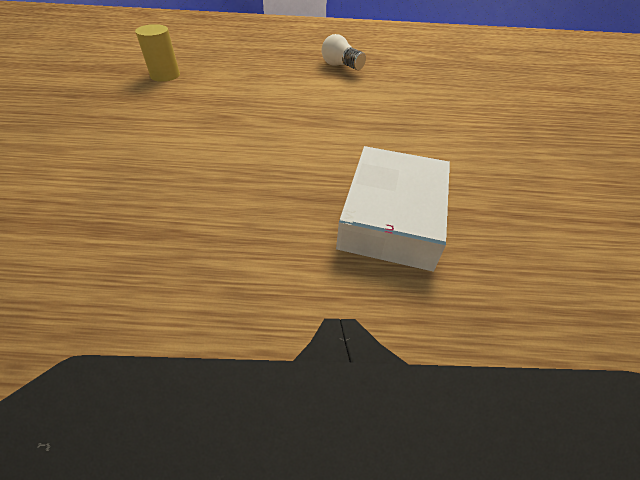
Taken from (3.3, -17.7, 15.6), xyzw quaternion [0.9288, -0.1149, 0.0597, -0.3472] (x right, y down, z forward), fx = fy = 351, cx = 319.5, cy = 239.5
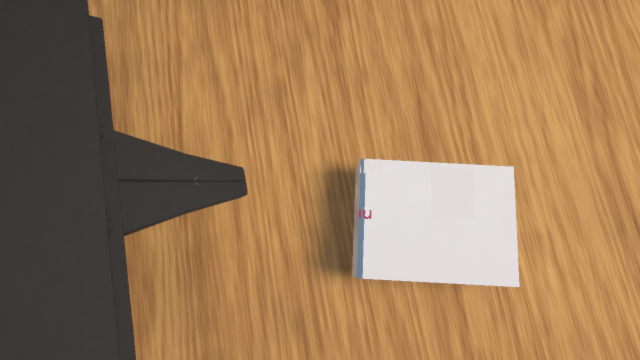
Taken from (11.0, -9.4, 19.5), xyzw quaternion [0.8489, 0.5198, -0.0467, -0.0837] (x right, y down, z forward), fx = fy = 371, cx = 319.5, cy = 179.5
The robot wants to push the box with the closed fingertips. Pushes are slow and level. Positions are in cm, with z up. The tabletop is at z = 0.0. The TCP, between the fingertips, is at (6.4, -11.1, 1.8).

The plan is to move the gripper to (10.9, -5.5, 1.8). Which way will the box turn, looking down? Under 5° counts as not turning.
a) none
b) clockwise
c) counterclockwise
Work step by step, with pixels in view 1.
The push goes from (339, 324) to (387, 217).
In view 1, it goes mostly up.
The center of mass is at (395, 203). Projected to the push's height, it's at (398, 194).
The push's line passes through the center of mass.
Pushing up, through the center of mass, slides it with almost no turn.
Answer: a

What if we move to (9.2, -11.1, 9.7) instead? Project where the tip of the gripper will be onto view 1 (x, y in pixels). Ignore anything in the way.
(456, 168)

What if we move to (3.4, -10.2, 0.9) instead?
(268, 330)
